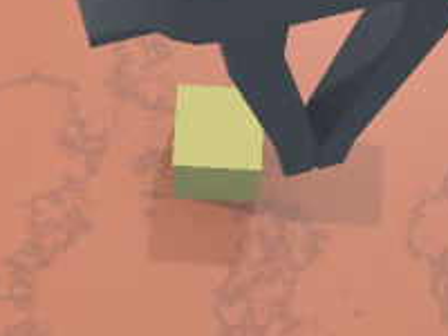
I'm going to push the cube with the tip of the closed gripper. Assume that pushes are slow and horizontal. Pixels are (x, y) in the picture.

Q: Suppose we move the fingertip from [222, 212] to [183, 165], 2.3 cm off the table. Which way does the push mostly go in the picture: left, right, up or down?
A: up

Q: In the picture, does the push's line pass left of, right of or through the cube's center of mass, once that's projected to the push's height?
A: Left of it

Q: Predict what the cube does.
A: It slides, and turns clockwise by about 20° (seen from above).
